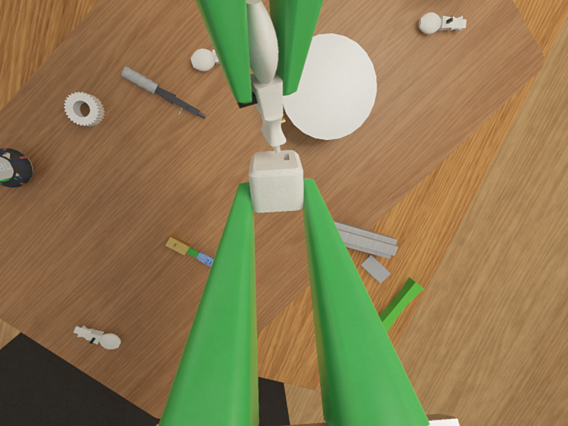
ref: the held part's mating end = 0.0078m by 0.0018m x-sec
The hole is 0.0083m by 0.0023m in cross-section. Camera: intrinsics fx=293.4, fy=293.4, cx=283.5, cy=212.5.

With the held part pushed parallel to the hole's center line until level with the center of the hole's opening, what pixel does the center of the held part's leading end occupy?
(275, 156)
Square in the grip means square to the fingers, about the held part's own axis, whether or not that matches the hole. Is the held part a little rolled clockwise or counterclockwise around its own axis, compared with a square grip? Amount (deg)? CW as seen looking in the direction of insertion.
0°
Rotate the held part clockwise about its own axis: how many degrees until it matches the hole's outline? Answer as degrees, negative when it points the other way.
17
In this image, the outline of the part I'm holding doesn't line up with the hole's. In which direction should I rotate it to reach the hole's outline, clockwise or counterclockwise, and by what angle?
Clockwise, 17°.
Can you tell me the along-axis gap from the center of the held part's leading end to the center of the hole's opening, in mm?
3.4 mm
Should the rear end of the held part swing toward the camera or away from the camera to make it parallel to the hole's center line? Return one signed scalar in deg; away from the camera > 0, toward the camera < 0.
21
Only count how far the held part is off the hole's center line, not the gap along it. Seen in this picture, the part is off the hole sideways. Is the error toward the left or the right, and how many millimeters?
Toward the left, 4.1 mm
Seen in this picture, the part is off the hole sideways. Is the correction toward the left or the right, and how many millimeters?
Toward the right, 4.1 mm
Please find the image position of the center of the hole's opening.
(286, 156)
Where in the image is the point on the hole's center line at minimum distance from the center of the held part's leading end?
(285, 148)
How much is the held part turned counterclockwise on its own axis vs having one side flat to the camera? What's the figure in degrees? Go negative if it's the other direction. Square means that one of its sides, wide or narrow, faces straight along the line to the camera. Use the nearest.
14
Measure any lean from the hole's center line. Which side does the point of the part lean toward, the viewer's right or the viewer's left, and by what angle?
The viewer's right, 4°
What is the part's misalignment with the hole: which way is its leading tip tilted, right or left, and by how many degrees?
Right, 4 degrees
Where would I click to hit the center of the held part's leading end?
(275, 147)
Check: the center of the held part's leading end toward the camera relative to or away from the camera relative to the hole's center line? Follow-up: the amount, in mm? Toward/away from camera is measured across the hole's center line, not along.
away, 1.4 mm
